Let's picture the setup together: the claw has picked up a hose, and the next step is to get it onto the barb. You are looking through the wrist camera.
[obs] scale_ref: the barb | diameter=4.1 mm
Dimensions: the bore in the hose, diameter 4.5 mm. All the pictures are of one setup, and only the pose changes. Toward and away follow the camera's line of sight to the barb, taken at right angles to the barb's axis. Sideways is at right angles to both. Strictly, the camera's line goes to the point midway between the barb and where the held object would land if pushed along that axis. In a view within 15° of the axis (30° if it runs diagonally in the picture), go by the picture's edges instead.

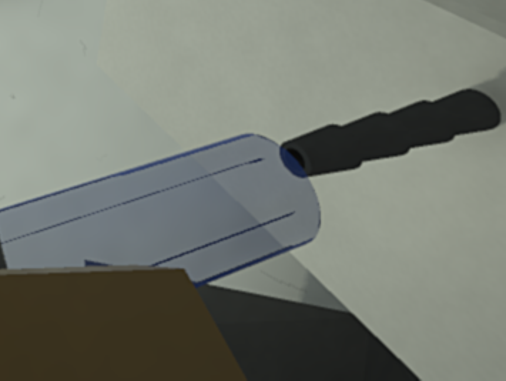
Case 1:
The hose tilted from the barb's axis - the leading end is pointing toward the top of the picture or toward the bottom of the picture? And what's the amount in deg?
Up, 2°
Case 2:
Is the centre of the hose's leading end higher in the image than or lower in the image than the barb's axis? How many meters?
Lower, 0.002 m
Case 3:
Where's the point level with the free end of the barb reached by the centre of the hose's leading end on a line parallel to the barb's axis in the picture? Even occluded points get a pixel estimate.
[331, 169]
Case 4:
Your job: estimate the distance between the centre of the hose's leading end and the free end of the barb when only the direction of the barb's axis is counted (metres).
0.007 m

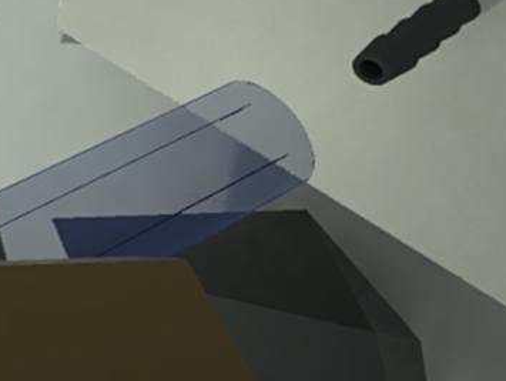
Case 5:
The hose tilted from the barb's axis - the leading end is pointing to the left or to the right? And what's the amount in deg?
Right, 11°
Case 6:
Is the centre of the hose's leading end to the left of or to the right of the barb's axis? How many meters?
0.000 m
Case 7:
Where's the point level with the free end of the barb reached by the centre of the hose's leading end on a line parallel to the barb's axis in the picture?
[368, 56]
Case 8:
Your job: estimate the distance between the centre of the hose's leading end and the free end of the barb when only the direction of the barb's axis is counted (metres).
0.020 m

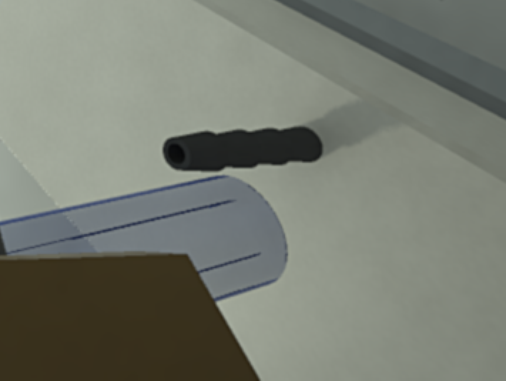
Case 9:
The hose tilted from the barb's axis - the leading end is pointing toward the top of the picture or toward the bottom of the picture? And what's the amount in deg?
Up, 3°
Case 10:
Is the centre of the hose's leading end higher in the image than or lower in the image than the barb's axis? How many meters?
Lower, 0.007 m
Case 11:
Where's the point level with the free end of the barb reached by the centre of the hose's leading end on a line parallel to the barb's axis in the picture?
[258, 224]
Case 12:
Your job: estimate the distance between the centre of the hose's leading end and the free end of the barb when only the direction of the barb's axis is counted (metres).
0.003 m

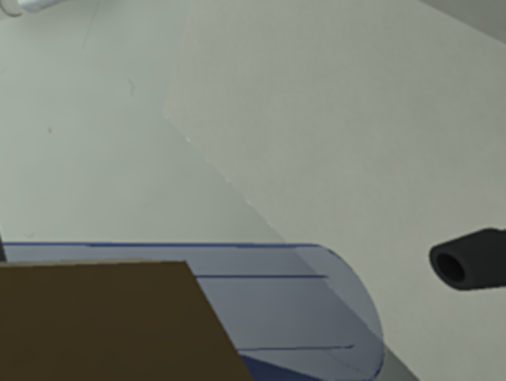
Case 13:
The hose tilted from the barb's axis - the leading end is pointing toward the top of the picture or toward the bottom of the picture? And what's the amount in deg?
Down, 8°
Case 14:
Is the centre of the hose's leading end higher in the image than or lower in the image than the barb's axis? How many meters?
Lower, 0.001 m
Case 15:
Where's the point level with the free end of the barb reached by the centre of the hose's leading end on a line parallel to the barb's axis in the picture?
[455, 283]
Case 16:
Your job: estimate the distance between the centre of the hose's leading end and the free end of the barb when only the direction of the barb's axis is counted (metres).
0.012 m

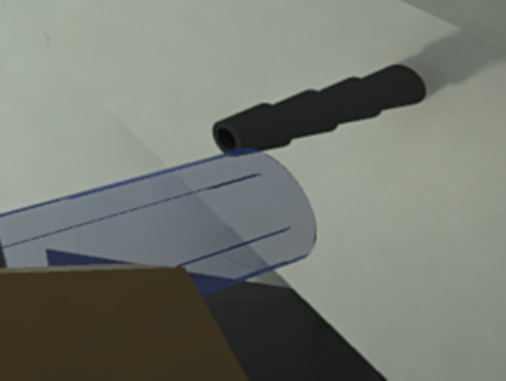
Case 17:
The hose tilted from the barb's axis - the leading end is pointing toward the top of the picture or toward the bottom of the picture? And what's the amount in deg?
Down, 2°
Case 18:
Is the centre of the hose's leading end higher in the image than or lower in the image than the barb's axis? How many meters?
Lower, 0.006 m
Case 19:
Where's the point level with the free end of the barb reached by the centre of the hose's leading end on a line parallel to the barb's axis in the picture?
[278, 198]
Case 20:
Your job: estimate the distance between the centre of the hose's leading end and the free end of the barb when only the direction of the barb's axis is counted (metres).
0.001 m
